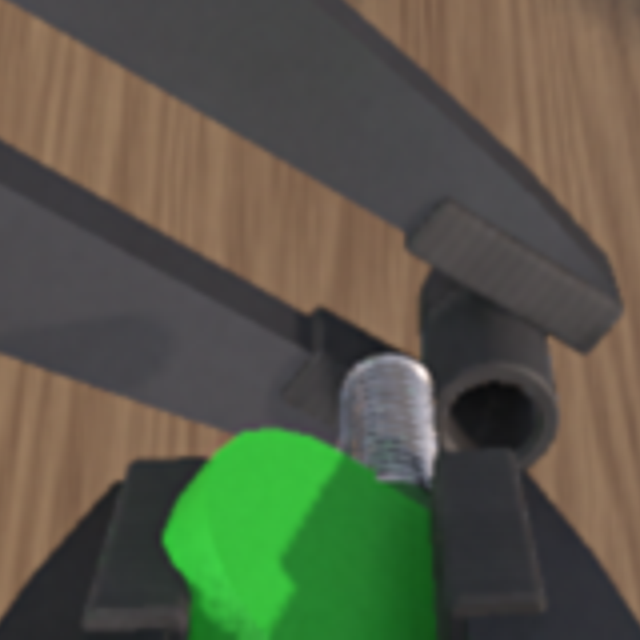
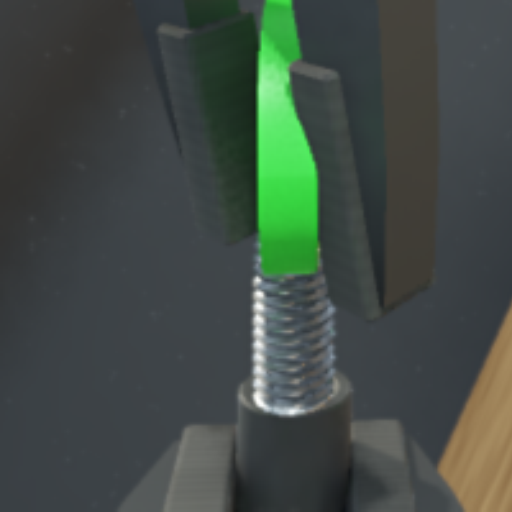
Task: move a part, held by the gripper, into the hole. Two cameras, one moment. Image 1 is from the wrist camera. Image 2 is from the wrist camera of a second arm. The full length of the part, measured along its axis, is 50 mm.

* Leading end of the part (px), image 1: (386, 393)
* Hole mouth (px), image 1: (491, 424)
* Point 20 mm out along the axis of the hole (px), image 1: (504, 554)
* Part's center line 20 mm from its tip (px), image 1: (388, 517)
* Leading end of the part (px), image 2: (294, 396)
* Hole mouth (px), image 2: (296, 387)
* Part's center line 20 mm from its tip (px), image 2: (293, 239)
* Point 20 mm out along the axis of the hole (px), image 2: (302, 244)
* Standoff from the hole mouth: 0.0061 m
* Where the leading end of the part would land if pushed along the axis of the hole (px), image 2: (292, 444)
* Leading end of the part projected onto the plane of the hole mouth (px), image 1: (386, 358)
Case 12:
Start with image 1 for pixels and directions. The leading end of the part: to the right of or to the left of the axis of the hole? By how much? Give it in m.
0.0113 m left
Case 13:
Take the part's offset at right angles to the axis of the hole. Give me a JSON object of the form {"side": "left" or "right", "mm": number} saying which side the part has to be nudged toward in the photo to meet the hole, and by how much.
{"side": "right", "mm": 11.3}
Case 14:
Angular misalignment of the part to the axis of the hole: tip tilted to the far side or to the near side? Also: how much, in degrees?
3° to the far side
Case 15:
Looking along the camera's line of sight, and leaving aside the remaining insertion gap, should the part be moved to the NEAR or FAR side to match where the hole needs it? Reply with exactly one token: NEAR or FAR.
FAR
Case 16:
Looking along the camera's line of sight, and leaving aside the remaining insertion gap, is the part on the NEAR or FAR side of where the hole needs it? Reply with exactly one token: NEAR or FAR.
NEAR
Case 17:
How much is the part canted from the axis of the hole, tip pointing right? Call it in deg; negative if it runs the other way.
0
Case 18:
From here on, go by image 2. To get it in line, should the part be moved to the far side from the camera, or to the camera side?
To the far side from the camera, 15.1 mm.
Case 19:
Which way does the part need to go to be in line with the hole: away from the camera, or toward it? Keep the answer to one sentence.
It needs to go away from the camera.
